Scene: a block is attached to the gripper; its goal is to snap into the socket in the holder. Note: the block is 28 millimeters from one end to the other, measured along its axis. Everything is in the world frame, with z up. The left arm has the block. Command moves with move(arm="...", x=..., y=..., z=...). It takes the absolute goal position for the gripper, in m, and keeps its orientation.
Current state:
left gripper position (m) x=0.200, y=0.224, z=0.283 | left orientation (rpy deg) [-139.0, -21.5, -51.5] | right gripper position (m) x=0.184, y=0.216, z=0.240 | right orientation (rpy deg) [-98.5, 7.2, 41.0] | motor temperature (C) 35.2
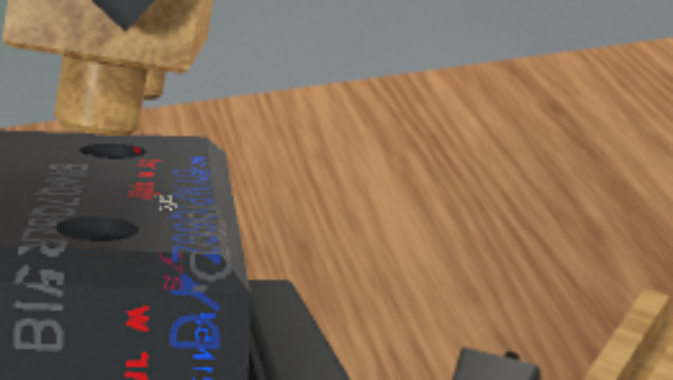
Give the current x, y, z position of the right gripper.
x=0.184, y=0.216, z=0.240
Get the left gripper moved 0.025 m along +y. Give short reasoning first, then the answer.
Now at x=0.200, y=0.224, z=0.283
Move by x=0.000, y=0.025, z=0.000
x: 0.200 + 0.000 = 0.200
y: 0.224 + 0.025 = 0.249
z: 0.283 + 0.000 = 0.283
Answer: move(arm="left", x=0.200, y=0.249, z=0.283)
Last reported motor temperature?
35.2 C
